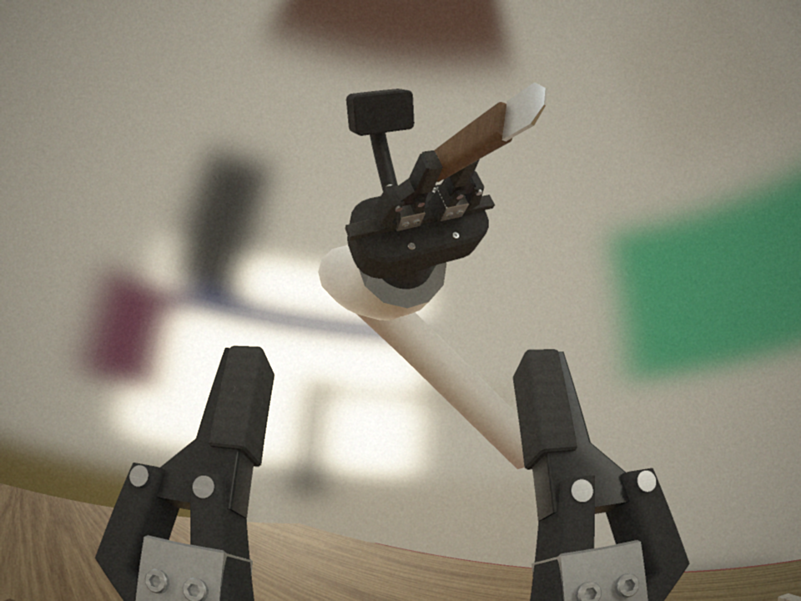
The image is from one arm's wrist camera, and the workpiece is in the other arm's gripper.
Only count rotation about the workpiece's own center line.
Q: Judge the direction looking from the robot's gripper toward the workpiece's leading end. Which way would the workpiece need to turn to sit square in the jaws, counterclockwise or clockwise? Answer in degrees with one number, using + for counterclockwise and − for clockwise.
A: -26.4
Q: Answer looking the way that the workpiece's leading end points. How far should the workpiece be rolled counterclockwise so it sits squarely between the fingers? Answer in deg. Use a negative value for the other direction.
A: -26.4
